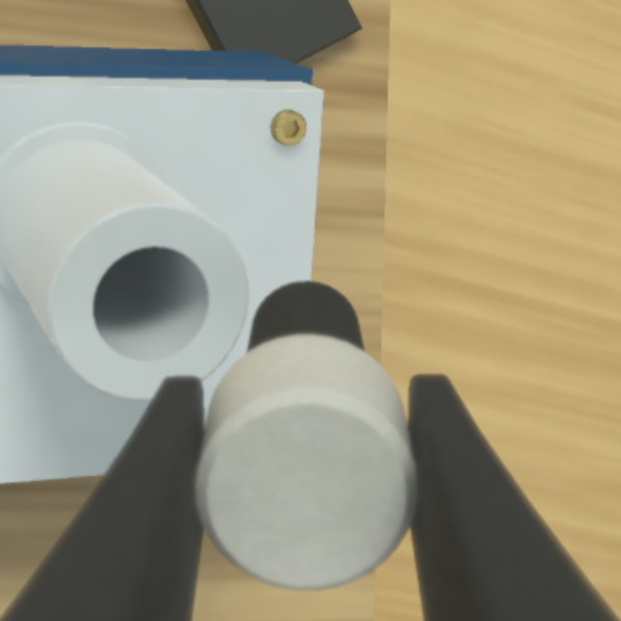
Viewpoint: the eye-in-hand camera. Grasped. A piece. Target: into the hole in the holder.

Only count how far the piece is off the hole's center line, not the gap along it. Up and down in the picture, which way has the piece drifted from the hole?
Down
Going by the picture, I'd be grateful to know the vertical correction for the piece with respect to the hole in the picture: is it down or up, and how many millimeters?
Up, 2.1 mm
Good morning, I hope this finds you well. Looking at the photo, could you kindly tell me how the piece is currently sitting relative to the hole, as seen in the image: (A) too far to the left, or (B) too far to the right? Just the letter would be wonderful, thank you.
B
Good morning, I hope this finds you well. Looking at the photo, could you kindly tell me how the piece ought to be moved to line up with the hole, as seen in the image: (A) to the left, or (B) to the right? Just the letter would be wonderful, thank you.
A
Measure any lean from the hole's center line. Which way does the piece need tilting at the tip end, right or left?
Left
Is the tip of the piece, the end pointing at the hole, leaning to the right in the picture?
Yes
